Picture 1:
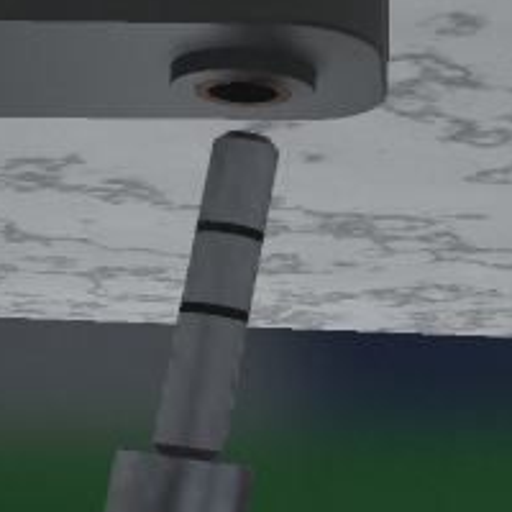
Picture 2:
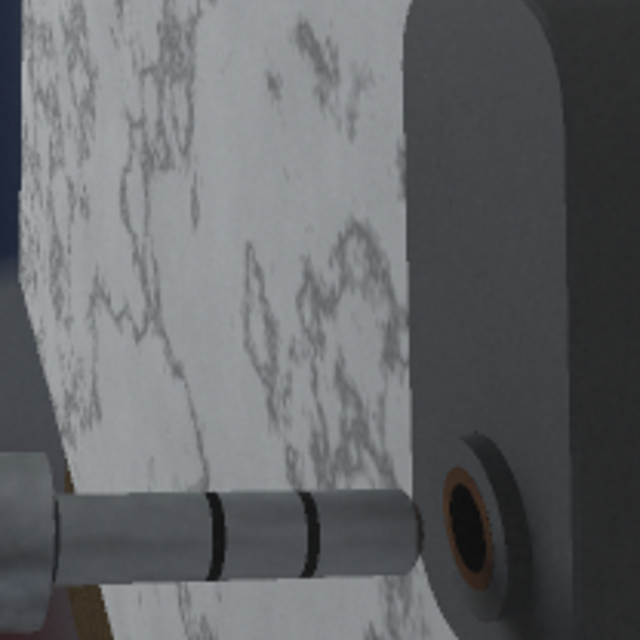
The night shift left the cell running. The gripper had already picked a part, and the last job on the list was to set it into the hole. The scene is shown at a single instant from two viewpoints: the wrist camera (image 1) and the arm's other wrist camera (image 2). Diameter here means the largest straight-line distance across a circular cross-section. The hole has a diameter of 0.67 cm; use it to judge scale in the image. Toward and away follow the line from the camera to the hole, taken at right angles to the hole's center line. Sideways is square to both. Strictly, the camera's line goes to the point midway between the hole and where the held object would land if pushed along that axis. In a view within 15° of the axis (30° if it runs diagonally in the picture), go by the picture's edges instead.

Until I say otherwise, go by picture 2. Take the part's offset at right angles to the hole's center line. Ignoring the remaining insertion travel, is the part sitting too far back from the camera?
Yes.
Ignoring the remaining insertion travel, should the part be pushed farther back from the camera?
No.
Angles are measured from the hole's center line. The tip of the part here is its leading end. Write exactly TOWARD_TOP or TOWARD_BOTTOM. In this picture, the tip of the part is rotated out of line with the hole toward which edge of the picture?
TOWARD_BOTTOM
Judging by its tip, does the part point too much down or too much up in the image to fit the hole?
down
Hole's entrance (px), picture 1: [243, 92]
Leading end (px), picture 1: [248, 137]
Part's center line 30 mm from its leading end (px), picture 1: [186, 458]
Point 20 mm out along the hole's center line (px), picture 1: [232, 301]
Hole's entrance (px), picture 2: [467, 528]
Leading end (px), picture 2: [412, 531]
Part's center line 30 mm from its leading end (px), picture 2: [39, 540]
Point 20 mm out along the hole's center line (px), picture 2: [225, 570]
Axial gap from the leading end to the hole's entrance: 4 mm
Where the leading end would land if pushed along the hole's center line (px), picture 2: [458, 523]
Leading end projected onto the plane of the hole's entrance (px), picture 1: [250, 98]
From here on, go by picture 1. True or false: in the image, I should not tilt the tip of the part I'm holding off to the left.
False
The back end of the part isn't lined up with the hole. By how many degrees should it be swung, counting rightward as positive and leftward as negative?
+8°
